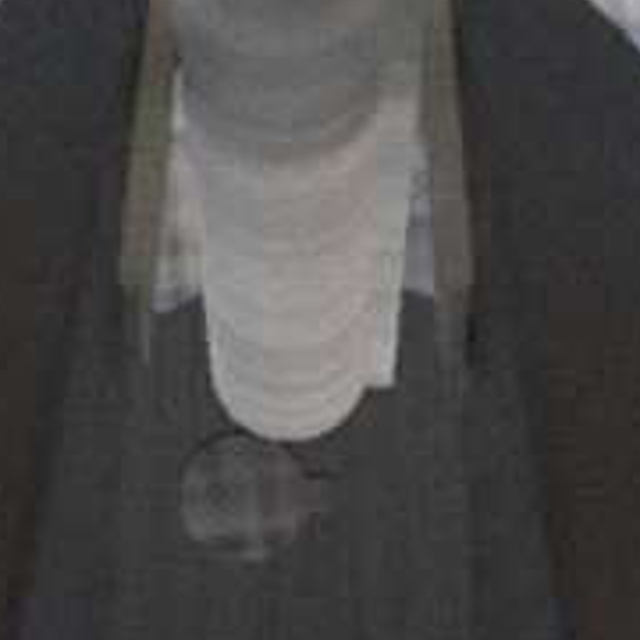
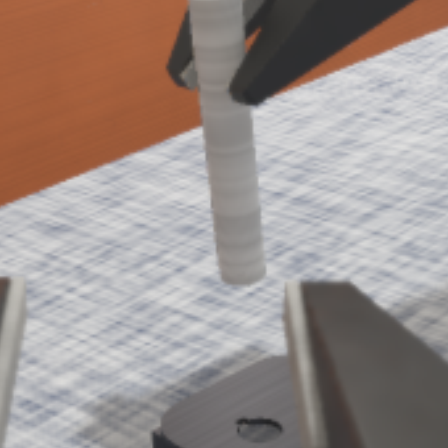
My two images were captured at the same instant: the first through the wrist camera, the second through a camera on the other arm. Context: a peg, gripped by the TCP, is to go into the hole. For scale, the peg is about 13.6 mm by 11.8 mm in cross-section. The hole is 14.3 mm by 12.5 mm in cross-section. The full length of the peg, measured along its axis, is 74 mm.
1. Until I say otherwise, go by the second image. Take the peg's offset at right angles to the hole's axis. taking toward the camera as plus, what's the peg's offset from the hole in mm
-2.6 mm
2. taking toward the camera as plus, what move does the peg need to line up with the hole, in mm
+2.6 mm
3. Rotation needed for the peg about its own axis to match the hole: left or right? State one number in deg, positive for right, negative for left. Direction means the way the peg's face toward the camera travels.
+2
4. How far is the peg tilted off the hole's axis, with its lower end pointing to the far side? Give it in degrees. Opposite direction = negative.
+4
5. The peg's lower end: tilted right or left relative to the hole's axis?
right
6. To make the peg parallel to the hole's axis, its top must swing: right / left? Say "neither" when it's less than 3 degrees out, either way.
right
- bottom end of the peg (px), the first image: [289, 367]
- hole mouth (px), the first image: [244, 493]
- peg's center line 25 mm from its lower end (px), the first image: [286, 238]
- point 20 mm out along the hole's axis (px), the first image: [240, 447]
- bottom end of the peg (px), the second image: [243, 275]
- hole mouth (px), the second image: [260, 430]
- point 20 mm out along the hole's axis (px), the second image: [258, 366]
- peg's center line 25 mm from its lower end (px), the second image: [234, 186]
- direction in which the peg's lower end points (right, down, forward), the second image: [0.12, 0.84, 0.53]
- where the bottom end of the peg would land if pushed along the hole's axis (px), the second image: [247, 425]
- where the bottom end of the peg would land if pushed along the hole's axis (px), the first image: [288, 486]
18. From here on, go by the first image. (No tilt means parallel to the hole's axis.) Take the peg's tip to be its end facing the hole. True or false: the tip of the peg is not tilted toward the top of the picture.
True
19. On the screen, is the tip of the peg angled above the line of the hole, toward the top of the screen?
No
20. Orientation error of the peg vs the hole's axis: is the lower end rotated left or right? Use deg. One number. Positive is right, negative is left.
+1
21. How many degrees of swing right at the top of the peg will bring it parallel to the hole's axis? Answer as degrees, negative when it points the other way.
+1
